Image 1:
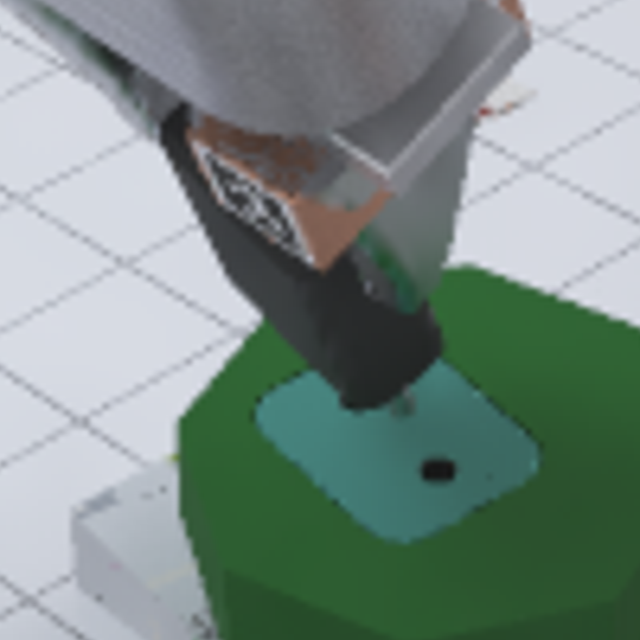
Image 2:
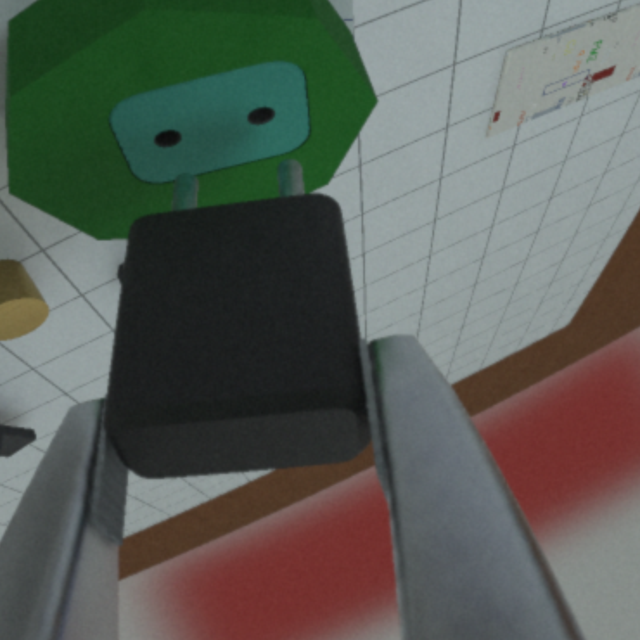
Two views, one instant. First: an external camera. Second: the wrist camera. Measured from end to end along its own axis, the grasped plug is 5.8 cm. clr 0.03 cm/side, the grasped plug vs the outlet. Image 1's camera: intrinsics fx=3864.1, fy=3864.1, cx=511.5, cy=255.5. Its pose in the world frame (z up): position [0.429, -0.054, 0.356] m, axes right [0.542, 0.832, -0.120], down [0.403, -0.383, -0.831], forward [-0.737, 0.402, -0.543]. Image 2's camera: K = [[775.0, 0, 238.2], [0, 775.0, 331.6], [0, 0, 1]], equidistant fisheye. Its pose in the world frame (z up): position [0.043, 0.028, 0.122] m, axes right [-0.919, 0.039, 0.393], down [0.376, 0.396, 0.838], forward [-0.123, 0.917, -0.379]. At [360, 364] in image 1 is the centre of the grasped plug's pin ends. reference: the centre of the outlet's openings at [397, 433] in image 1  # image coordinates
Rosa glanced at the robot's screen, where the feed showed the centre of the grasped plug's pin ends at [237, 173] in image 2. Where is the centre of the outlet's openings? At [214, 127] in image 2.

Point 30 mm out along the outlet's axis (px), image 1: [395, 283]
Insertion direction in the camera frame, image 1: [-0.01, 0.74, 0.68]
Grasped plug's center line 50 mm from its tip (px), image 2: [238, 395]
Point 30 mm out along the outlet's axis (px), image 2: [244, 257]
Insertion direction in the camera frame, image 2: [-0.19, -0.91, 0.38]
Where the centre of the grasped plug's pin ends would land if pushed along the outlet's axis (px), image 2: [222, 110]
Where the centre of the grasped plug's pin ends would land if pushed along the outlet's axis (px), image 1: [362, 439]
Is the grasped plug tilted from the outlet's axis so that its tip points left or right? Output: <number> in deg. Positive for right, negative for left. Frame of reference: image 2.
8.0
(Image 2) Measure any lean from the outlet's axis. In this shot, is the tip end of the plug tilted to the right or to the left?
It's tilted to the right.
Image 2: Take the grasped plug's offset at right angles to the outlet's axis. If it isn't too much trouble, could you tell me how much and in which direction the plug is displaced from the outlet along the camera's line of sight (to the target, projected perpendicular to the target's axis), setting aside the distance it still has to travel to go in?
4.7 mm toward the camera
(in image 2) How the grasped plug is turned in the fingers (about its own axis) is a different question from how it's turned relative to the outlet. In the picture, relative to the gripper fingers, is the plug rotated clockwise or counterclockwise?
It's rotated clockwise.
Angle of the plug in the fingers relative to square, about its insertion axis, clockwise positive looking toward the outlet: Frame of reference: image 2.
+9.5°
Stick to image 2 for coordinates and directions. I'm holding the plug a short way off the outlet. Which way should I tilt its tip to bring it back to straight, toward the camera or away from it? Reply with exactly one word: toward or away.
toward
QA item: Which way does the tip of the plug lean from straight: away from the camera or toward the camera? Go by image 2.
The tip leans 20.1° away from the camera.
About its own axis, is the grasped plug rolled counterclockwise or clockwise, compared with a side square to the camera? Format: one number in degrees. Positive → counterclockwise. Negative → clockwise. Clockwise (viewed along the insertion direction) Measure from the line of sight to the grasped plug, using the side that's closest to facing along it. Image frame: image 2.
9.0
